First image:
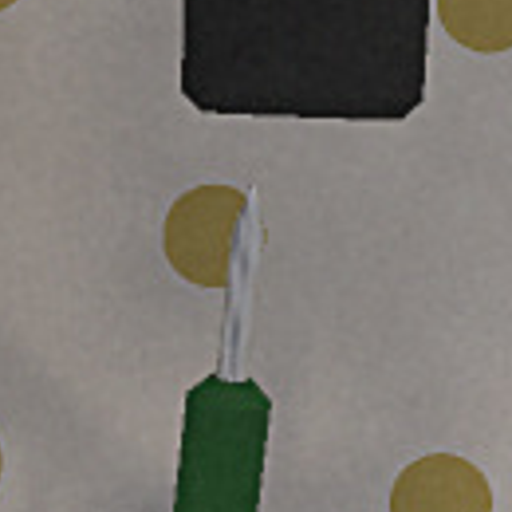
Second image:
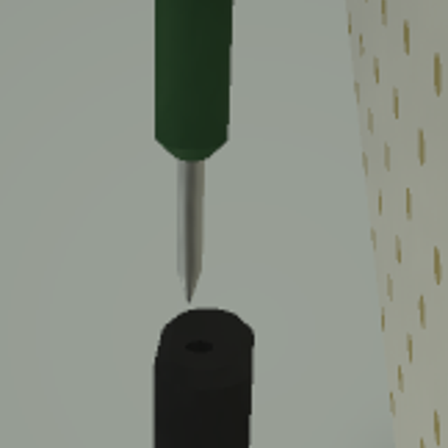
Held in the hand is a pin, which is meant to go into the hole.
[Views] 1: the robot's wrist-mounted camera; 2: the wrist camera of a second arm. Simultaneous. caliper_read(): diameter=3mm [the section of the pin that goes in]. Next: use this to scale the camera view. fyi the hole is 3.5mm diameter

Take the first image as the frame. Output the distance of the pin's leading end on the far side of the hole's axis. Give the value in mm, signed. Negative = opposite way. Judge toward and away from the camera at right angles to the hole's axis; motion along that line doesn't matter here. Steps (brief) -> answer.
The first image: tip at [254, 183], hole at [268, 114]
The second image: tip at [188, 302], hole at [200, 346]
Let g be the gap along the axis, d the offset away from the first image's camera, and s the offset to the right in the first image
s ≈ -1.0 mm
In the first image it looks 6.3 mm out along the axis: 1.0 g - 0.04 d = 6.3
In the second image it looks -1.5 mm across the axis (right is positive): 1.0 d + 0.06 s = -1.5
Solving: g = 6.2 mm, d = -1.4 mm
So: -1.4

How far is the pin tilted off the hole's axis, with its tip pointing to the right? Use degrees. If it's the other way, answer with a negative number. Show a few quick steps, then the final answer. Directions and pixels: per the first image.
Tip at [254, 183]
30 mm back along its center line: [217, 494]
If it were straight, that would be at [241, 497]
The difference has a component of 23.9 px to the left
At about 10.4 px/mm, that's 23.9 / 10.4 = 2.3 mm
Its back end leans asin(2.3 / 30) = 4° that way, so its tip points to the right
So: 4

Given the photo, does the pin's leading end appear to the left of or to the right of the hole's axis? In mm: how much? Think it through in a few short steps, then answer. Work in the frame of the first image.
Tip at [254, 183], hole at [268, 114]
Gap along the axis ≈ 6.2 mm
Pushed straight in, it lands at [257, 114]
Its miss has a component of 10.8 px to the left
Scale that way ≈ 11.01 px/mm
Offset = 10.8 / 11.01 = 1.0 mm
So: 1.0 mm left
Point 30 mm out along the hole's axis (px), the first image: [254, 431]
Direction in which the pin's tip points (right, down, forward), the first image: [0.12, -0.96, -0.24]
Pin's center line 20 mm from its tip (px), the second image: [191, 140]
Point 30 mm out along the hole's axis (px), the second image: [205, 101]
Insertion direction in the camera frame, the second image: [-0.04, 0.91, 0.41]
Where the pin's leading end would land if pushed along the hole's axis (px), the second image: [187, 349]
